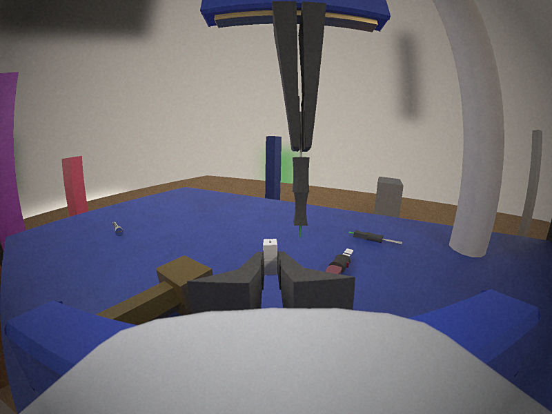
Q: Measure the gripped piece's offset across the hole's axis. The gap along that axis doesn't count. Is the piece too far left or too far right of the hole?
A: right
